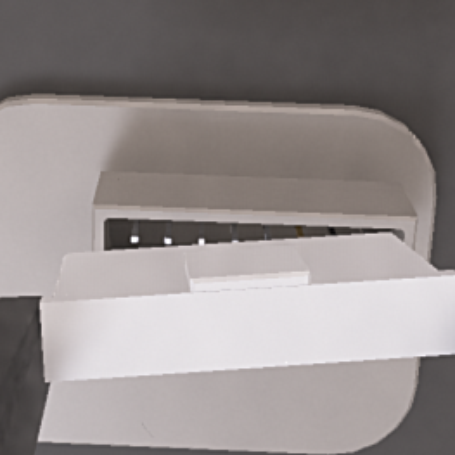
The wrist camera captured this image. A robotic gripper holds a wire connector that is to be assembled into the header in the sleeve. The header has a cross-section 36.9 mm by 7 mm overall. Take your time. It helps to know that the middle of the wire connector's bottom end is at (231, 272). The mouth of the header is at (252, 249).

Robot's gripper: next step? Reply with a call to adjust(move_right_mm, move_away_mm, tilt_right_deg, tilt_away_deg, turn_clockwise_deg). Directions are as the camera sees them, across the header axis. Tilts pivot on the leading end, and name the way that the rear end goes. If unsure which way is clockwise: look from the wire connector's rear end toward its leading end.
adjust(2.7, 3.6, -5, 12, 5)

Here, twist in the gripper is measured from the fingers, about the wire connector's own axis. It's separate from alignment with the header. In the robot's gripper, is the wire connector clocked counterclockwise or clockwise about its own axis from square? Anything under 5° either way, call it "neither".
neither
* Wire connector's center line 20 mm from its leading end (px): (252, 325)
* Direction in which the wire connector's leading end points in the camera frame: [-0.04, -0.04, 1.00]
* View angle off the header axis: 25°
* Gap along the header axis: 12.9 mm
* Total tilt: 13°
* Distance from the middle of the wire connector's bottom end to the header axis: 4.5 mm
